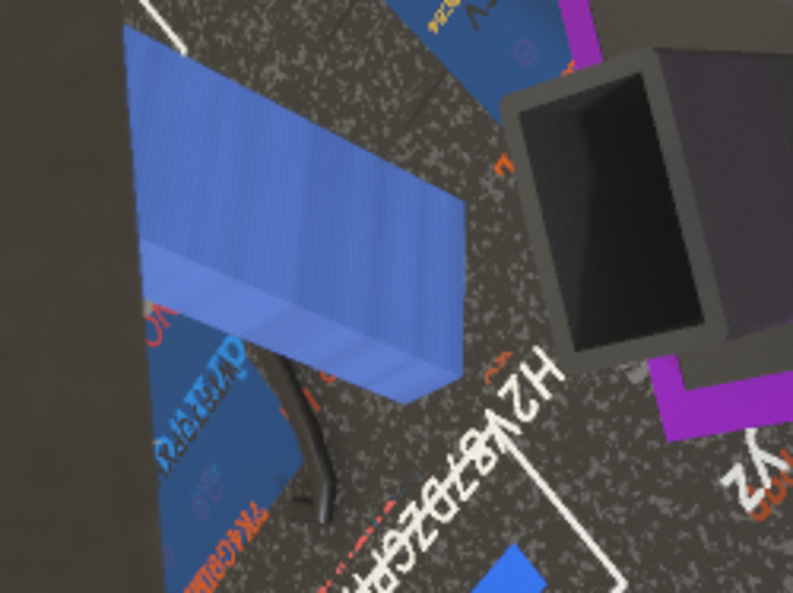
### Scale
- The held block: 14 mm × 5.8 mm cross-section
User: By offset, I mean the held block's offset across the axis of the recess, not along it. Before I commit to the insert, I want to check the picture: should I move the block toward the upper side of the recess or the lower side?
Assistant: Move it toward the upper side in the picture.

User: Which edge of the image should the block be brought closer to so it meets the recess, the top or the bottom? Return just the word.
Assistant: top

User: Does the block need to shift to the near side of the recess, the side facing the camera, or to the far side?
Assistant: near

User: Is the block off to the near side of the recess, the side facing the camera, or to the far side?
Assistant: far

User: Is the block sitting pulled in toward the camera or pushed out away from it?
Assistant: Pushed out away from the camera, 1.8 mm.

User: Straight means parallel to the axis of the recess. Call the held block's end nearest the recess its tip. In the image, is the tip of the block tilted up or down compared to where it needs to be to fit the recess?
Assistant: down

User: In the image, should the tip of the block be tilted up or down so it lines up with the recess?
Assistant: up

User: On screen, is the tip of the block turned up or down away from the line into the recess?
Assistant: down

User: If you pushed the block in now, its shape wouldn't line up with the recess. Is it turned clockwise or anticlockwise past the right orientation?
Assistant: It's turned anticlockwise past it.

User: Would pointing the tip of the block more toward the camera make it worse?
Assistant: Yes

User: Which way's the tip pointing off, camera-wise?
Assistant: Toward the camera.
